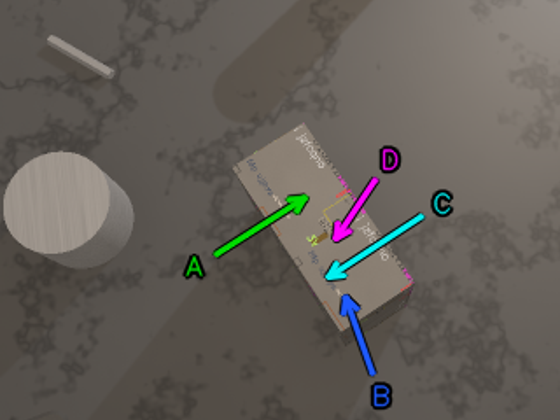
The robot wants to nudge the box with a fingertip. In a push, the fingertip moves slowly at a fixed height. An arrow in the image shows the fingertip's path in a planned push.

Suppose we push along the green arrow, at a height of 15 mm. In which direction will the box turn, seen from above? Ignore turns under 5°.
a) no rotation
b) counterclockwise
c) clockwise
c
